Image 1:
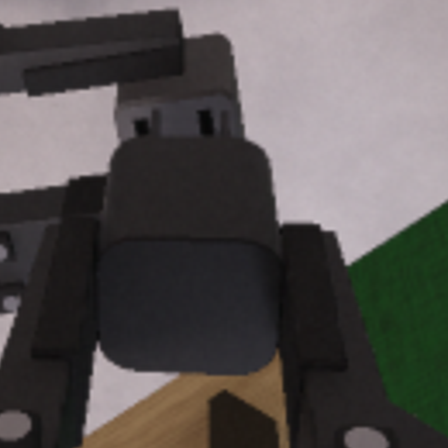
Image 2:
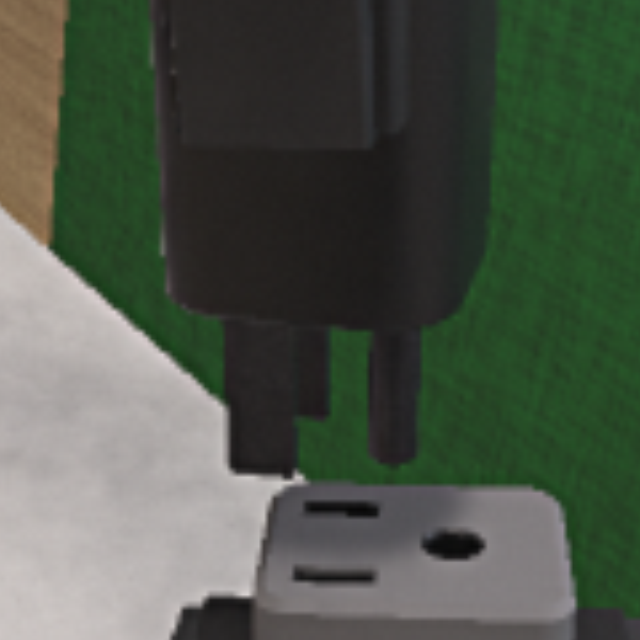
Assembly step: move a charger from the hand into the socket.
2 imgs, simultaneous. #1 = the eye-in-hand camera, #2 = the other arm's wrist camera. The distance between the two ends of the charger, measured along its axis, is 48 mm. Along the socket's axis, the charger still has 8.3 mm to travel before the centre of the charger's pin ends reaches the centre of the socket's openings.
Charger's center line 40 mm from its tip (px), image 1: (188, 276)
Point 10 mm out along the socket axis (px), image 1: (178, 179)
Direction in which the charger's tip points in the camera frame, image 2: [0.01, 0.88, 0.48]
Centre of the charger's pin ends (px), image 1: (189, 147)
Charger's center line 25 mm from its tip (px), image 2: (332, 196)
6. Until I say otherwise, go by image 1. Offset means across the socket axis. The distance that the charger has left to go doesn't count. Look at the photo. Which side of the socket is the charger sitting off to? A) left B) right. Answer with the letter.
B
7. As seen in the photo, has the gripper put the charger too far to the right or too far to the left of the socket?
It has put it too far to the right.
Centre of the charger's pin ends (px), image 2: (332, 450)
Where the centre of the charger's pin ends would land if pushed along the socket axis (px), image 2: (332, 525)
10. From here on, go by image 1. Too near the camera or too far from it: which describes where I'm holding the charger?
Too near the camera.
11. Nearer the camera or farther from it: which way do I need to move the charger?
Farther from it.
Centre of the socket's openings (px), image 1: (179, 153)
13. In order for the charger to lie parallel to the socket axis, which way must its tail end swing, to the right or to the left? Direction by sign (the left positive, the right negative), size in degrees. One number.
0
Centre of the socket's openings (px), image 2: (391, 542)
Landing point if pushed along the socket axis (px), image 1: (189, 125)
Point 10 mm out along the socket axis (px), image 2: (392, 449)
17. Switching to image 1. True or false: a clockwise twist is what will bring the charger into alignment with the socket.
False
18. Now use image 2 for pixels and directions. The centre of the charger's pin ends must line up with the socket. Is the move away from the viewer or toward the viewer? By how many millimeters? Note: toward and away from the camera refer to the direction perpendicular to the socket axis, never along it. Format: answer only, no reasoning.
Toward, 3.2 mm
